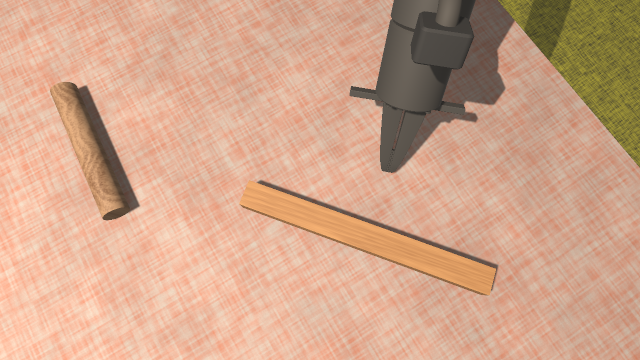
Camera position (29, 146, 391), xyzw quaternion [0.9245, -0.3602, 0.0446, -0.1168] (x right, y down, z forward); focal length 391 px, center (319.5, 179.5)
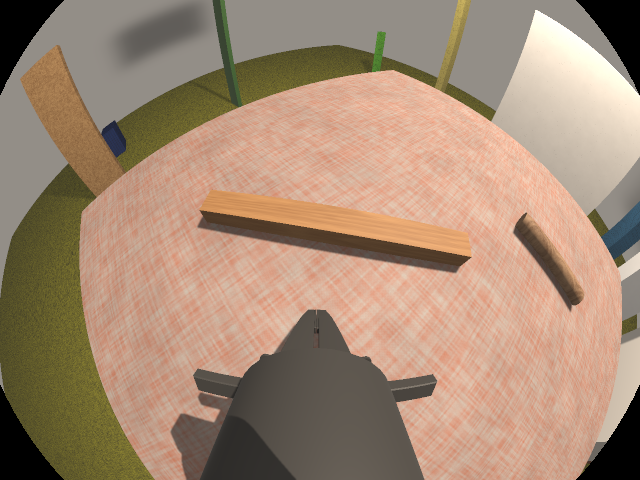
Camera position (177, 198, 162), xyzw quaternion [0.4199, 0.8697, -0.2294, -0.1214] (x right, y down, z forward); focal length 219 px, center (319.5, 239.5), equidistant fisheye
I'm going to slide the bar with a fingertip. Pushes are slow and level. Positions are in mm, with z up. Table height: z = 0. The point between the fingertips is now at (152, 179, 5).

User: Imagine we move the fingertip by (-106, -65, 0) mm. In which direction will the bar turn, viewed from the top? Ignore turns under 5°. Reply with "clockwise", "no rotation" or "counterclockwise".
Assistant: clockwise

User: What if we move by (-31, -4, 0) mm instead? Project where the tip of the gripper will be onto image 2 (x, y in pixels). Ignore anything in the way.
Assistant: (338, 277)

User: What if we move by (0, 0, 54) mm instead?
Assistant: (317, 290)
